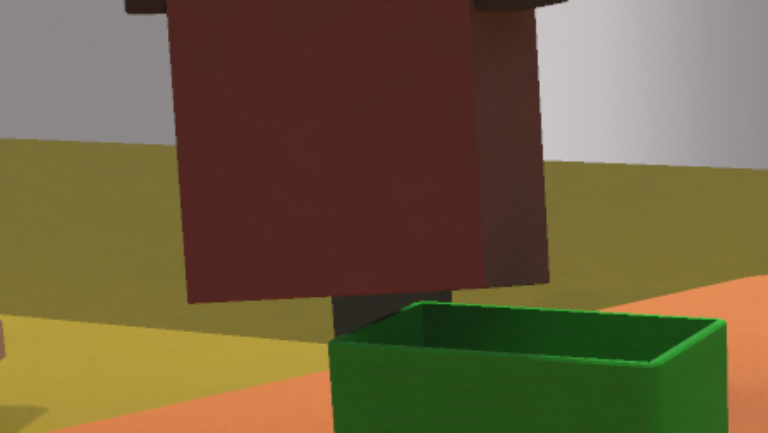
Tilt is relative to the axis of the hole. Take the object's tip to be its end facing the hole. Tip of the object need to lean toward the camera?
No
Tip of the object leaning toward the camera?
Yes
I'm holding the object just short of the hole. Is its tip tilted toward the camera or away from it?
Toward the camera.
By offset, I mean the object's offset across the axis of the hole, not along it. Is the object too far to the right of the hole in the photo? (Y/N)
N
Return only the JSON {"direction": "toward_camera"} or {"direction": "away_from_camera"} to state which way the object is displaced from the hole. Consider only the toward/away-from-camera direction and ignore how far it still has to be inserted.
{"direction": "away_from_camera"}
